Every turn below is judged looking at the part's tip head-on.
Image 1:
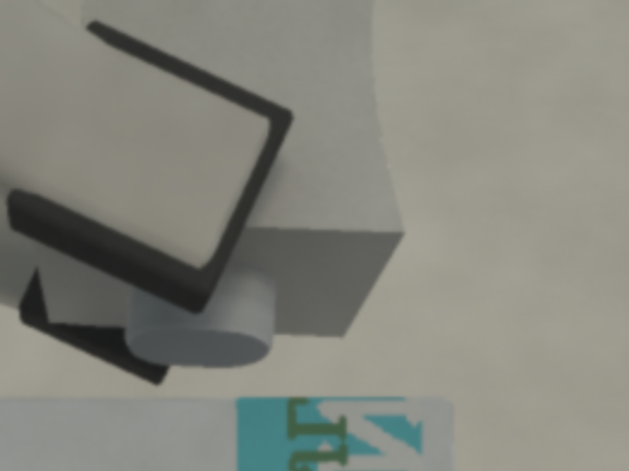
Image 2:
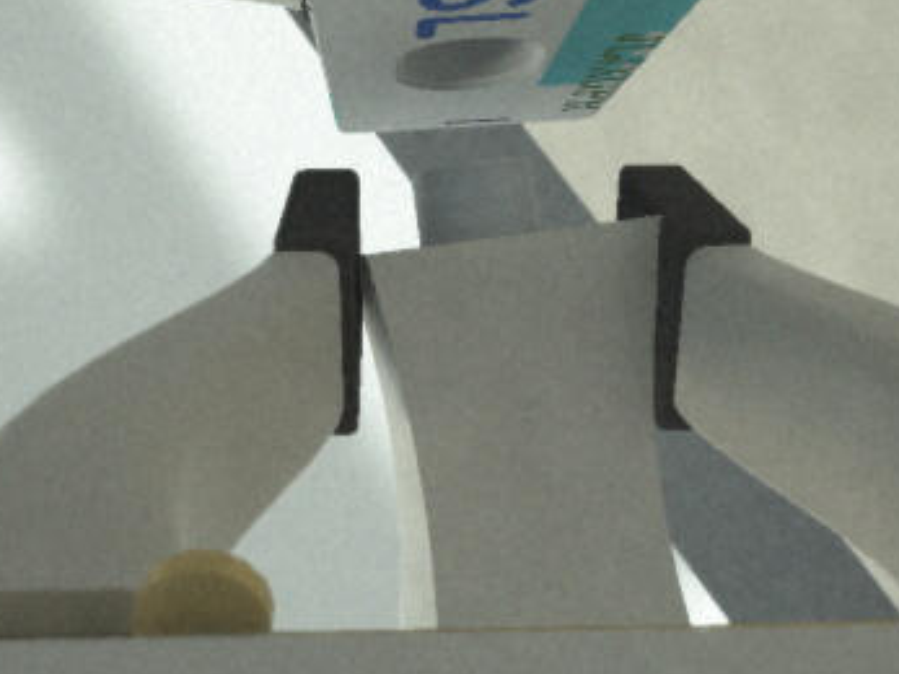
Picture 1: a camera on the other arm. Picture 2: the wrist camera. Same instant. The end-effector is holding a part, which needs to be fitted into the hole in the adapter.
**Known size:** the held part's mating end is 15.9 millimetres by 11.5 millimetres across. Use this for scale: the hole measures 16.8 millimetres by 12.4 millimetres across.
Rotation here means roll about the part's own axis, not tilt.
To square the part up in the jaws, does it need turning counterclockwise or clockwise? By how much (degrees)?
6 degrees clockwise
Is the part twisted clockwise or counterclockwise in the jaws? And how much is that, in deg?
6 degrees counterclockwise
